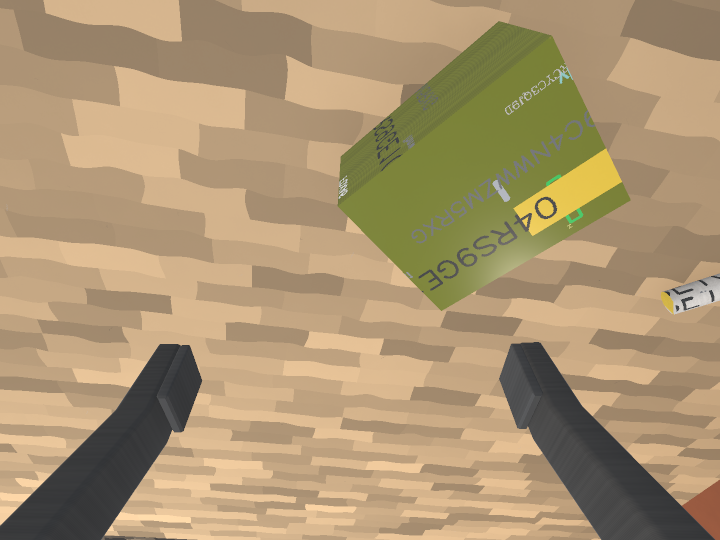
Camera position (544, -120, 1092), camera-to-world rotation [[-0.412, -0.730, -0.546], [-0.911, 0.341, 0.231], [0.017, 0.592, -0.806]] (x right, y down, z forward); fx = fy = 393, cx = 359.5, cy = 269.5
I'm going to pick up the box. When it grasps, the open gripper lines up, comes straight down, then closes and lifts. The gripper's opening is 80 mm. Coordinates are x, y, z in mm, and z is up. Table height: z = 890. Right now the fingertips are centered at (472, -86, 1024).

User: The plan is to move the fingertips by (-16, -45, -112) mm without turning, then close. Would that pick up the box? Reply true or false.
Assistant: false

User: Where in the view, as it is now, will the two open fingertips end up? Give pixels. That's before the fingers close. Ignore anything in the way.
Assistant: (367, 175) and (530, 176)
